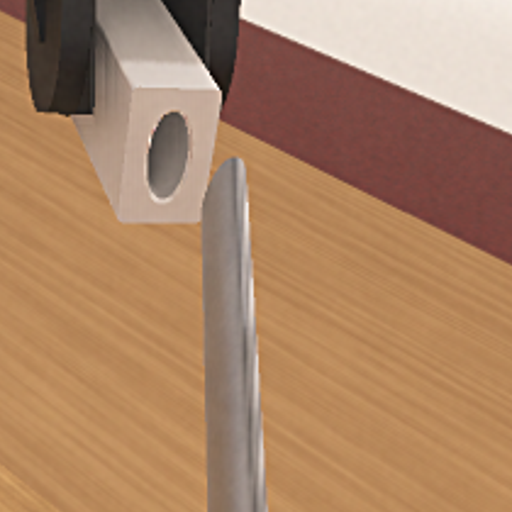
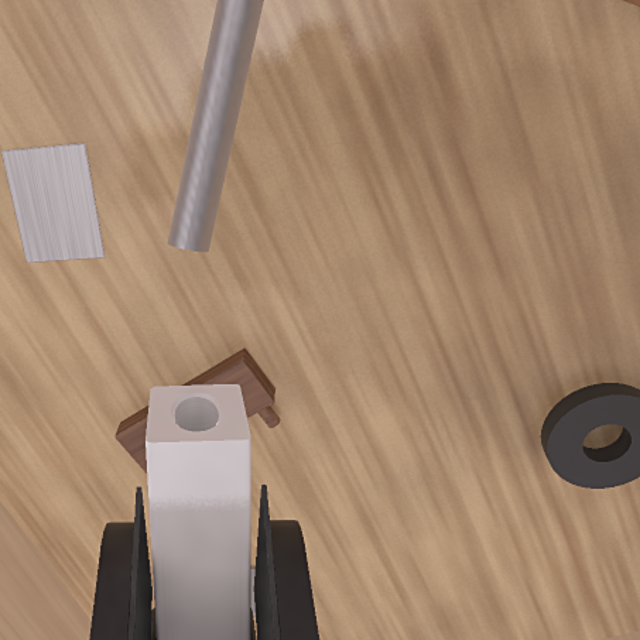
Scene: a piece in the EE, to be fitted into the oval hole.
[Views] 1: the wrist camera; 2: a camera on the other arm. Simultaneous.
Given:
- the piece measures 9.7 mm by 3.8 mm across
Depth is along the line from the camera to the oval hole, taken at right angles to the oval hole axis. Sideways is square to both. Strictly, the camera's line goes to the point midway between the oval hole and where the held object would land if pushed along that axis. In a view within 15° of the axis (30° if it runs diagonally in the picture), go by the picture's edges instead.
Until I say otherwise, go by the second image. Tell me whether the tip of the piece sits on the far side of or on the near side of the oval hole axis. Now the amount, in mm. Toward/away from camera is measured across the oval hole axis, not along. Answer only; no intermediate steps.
4.6 mm to the near side
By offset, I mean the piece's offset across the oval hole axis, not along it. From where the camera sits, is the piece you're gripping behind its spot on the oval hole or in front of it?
In front
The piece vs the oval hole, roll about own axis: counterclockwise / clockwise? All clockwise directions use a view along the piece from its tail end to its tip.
Clockwise
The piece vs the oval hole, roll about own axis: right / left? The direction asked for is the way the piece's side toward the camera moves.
Left
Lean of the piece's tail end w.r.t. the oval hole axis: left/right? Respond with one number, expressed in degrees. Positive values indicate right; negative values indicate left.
14
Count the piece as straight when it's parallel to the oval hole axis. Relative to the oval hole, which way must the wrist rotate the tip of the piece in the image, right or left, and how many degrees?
Right, 14 degrees
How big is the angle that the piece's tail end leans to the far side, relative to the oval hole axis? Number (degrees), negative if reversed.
6
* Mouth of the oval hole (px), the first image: (168, 157)
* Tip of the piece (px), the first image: (223, 197)
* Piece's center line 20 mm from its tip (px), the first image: (228, 319)
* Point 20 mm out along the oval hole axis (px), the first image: (217, 247)
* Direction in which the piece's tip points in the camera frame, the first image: [-0.01, -0.74, 0.67]
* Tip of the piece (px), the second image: (188, 247)
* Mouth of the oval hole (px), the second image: (196, 410)
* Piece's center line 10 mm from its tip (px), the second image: (212, 135)
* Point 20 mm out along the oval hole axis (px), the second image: (191, 219)
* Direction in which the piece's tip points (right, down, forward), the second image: [-0.21, 0.94, 0.27]
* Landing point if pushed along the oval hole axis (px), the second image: (193, 427)
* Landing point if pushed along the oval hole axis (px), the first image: (177, 119)
